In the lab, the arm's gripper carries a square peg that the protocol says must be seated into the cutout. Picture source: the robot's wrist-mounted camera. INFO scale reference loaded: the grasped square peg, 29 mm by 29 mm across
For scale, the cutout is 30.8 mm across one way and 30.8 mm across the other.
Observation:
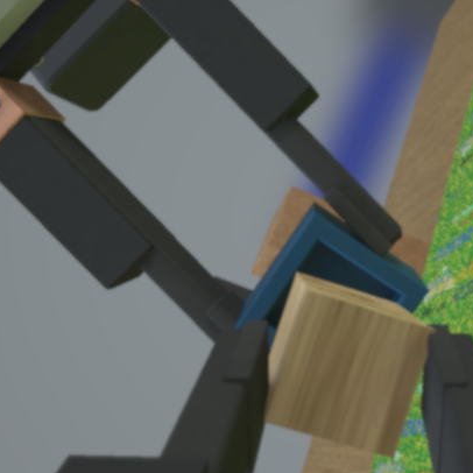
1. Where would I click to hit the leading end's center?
(330, 337)
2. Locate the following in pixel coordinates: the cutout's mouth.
(333, 309)
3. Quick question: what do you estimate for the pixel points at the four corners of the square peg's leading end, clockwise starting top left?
(296, 271), (395, 303), (363, 402), (263, 373)
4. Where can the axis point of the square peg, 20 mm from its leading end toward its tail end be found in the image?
(339, 354)
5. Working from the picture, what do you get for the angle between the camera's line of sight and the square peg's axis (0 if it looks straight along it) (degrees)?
13
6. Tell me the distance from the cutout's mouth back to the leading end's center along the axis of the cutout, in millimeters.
19.9
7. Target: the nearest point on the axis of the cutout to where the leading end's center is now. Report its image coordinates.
(335, 330)
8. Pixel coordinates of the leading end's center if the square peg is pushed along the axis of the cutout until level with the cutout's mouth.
(328, 316)
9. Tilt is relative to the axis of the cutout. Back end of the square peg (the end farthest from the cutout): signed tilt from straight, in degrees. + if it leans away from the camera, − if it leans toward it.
-7°
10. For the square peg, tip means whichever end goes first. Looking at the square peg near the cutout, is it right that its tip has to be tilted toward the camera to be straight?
Yes
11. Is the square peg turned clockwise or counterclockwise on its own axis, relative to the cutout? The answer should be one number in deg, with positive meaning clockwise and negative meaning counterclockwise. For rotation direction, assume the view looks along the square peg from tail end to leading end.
-16
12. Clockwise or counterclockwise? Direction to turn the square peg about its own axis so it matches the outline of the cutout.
Clockwise
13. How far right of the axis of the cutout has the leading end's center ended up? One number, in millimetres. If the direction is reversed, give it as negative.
-1.6
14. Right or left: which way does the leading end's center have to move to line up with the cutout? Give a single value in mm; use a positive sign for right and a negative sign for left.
1.6
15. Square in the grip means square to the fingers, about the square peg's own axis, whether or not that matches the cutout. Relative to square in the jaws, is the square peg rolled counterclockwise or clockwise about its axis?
Clockwise
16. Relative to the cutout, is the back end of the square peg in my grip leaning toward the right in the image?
Yes
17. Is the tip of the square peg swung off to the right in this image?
No.
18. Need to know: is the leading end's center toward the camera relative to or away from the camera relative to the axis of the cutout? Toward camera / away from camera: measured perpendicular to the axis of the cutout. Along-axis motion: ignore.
Away
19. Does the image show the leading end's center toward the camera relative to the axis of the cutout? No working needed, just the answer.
No
